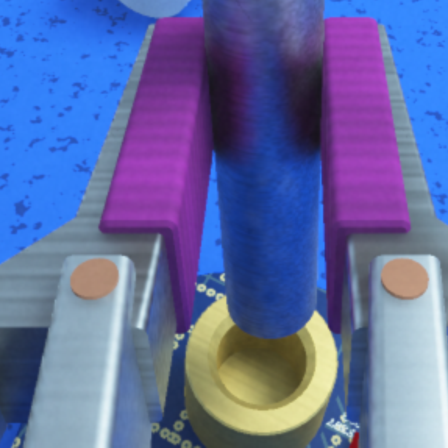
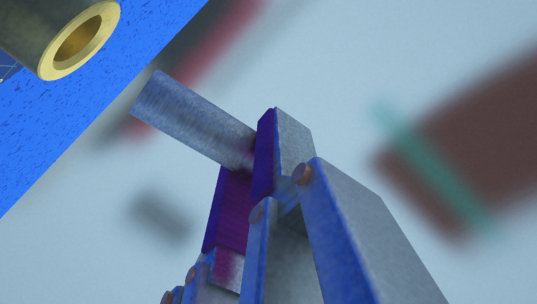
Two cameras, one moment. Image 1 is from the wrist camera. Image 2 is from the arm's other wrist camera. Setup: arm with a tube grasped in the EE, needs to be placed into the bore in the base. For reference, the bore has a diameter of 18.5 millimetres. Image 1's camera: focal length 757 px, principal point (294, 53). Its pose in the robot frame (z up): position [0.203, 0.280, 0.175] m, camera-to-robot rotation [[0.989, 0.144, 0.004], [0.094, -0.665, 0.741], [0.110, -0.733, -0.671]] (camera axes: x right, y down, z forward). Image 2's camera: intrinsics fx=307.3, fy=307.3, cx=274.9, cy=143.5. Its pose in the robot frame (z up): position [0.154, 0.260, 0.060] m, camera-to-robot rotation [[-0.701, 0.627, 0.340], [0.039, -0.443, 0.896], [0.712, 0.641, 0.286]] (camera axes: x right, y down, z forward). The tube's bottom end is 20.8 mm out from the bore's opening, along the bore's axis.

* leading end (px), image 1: (271, 299)

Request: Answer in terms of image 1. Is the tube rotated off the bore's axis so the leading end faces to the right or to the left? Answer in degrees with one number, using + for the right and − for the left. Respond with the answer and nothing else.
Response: 7

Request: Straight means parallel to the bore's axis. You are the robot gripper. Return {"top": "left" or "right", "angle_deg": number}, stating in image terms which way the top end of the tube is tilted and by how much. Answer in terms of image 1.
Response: {"top": "left", "angle_deg": 7}
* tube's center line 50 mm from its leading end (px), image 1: (265, 82)
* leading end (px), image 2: (143, 90)
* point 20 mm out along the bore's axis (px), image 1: (271, 304)
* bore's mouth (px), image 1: (262, 354)
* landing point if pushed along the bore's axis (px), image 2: (84, 42)
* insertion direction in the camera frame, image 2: [-0.71, -0.64, -0.29]
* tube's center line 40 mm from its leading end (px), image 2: (248, 153)

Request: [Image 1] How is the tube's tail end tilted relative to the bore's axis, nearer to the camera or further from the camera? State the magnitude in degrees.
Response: further, 7 degrees

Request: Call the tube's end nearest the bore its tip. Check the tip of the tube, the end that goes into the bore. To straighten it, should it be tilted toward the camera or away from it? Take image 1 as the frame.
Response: Away from it
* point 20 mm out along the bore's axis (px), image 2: (140, 89)
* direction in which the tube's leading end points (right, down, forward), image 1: [0.00, 0.82, 0.57]

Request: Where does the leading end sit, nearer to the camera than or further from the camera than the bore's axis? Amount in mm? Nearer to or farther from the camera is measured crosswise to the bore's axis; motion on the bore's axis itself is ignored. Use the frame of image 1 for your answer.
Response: further, 0.5 mm
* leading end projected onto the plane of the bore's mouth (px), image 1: (262, 352)
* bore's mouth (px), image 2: (83, 42)
